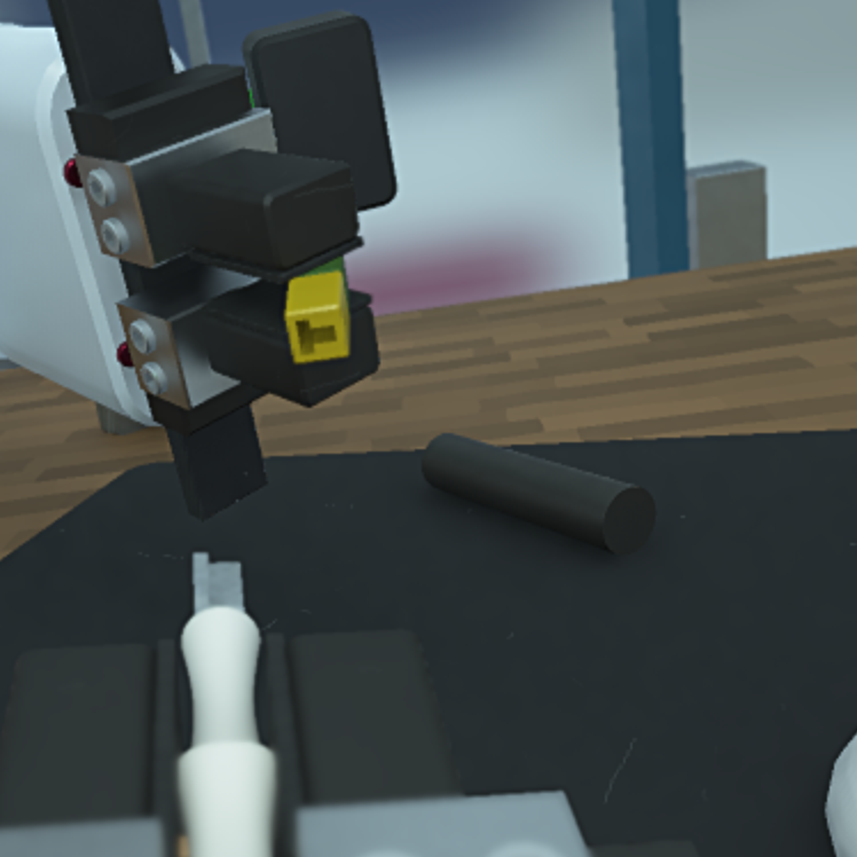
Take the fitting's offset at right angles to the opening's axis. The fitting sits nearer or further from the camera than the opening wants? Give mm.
Further, 6.0 mm.

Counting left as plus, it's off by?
8.5 mm

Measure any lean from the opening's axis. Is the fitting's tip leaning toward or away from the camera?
It's leaning away from the camera.

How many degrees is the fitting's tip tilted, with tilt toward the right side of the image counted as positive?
-7°

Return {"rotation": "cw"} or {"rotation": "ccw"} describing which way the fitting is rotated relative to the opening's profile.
{"rotation": "cw"}
